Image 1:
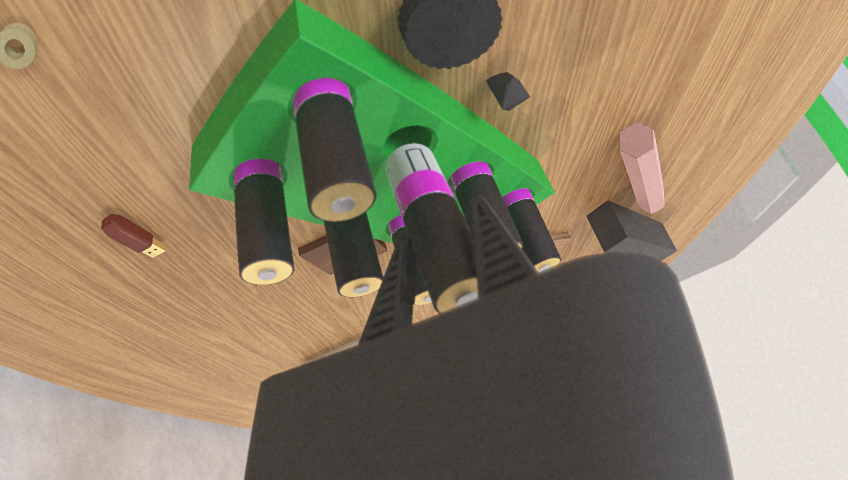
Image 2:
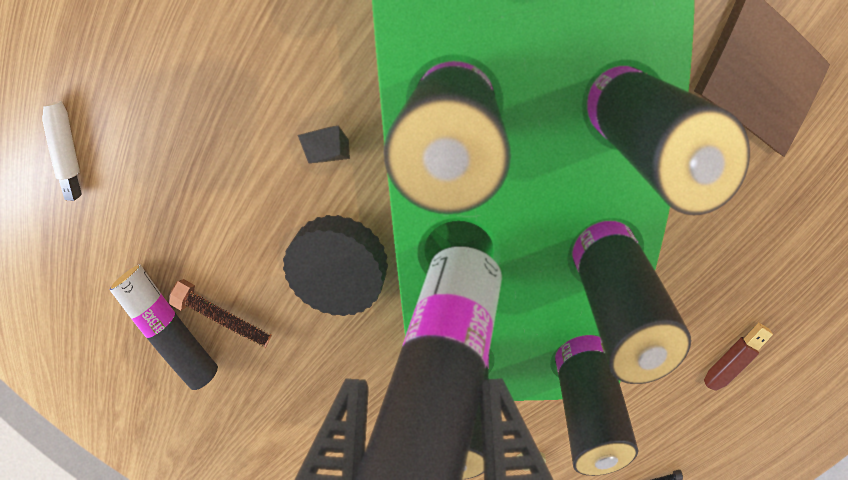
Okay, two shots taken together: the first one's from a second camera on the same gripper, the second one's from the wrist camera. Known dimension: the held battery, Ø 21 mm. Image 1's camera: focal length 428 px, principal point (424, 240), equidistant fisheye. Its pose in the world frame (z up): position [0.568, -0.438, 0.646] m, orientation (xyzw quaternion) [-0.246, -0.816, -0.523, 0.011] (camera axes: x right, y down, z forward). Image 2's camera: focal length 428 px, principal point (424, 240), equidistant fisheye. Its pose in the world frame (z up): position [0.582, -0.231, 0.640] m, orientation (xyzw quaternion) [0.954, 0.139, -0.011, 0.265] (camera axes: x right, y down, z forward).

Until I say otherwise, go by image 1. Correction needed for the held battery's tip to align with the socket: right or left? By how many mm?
right, 2.3 mm
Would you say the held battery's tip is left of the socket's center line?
yes
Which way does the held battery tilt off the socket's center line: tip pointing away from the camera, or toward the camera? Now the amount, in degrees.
away, 13°
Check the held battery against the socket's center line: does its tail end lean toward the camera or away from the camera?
toward
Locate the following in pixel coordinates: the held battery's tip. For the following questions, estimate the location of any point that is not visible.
(409, 163)
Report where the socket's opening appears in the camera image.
(409, 146)
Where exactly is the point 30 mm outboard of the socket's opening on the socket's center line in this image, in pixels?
(428, 202)
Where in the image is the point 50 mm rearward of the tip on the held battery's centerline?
(446, 250)
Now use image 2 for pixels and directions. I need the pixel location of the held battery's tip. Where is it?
(465, 273)
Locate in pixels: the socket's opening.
(458, 255)
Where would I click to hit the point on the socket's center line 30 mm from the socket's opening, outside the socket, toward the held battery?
(455, 319)
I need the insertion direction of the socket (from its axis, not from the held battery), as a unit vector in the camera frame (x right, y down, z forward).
[0.10, -0.50, 0.86]
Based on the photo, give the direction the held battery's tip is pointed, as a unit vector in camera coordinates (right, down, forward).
[0.24, -0.64, 0.73]
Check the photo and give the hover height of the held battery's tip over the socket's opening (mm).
8.7 mm
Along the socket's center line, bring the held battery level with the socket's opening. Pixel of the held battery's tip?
(466, 257)
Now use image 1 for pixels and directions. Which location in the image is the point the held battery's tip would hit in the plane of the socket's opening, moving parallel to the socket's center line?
(404, 148)
